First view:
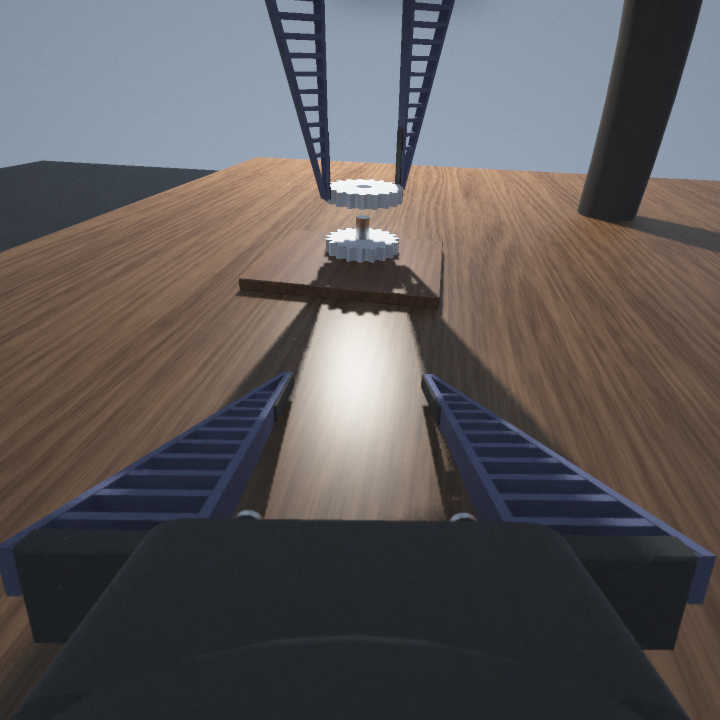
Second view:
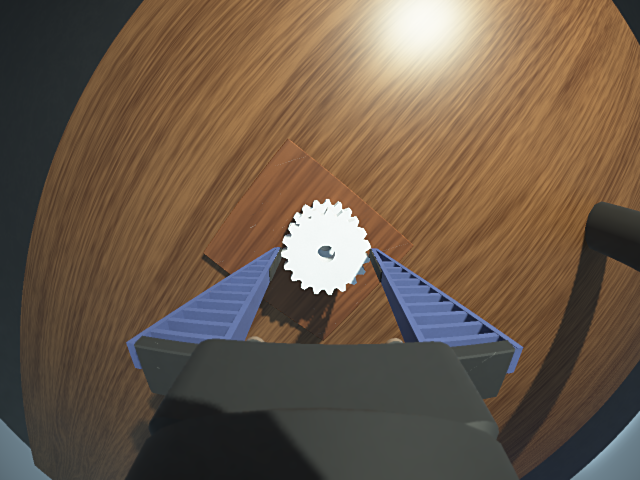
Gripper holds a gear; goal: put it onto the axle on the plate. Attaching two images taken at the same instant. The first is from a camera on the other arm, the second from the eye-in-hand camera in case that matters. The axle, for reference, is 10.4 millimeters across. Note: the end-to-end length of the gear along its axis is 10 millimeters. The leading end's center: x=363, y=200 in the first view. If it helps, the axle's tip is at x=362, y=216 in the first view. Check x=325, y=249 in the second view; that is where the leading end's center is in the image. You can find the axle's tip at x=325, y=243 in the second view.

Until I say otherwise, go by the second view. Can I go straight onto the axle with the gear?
Yes. It's lined up and straight, so guide it straight on.
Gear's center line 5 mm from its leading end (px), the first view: x=363, y=193
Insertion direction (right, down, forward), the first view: [-0.02, 0.84, 0.55]
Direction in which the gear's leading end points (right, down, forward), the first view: [-0.02, 0.83, 0.55]
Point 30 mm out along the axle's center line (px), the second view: x=326, y=257
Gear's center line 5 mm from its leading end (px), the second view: x=325, y=251
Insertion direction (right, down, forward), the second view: [-0.02, -0.27, 0.96]
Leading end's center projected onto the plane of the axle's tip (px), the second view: x=325, y=244
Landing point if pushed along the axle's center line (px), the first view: x=363, y=217
